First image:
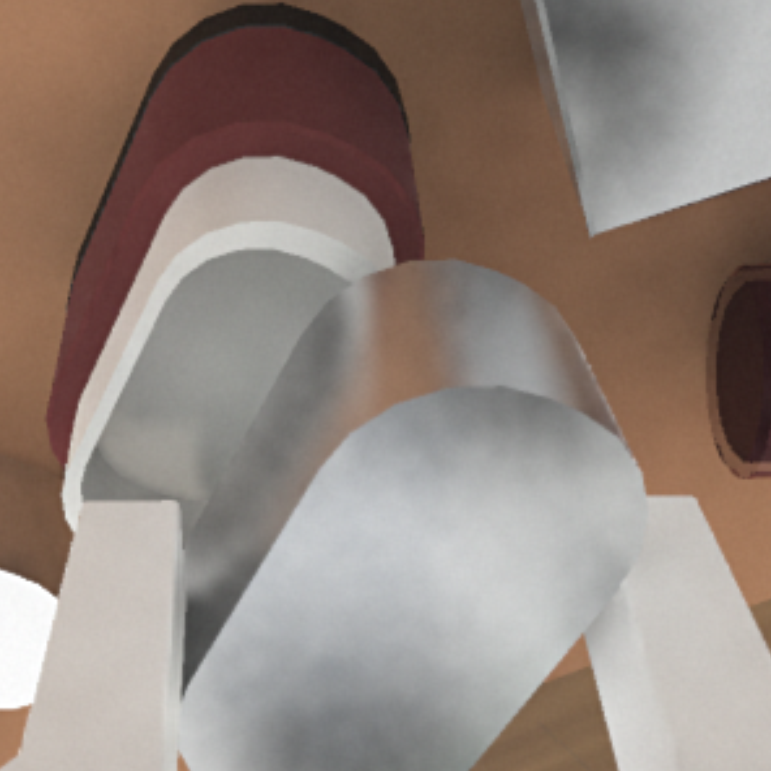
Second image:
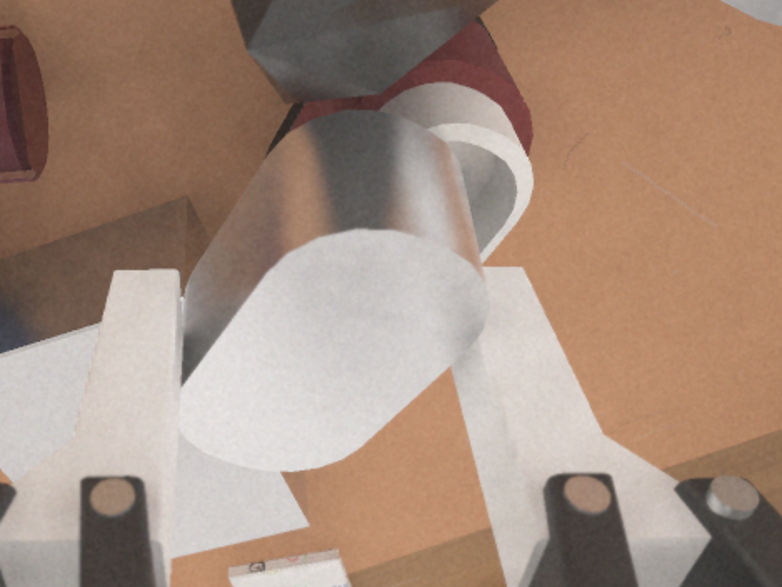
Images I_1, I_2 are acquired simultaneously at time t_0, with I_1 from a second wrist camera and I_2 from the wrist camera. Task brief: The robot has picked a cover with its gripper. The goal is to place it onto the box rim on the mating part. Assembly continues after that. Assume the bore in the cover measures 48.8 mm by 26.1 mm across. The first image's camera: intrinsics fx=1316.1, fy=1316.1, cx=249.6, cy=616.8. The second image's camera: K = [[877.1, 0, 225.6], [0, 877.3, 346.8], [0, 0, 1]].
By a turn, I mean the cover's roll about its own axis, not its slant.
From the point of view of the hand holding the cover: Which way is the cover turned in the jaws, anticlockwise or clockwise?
clockwise
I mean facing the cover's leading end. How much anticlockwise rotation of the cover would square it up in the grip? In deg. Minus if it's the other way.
-27
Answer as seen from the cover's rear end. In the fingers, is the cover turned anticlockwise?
no
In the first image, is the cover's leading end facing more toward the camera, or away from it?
away
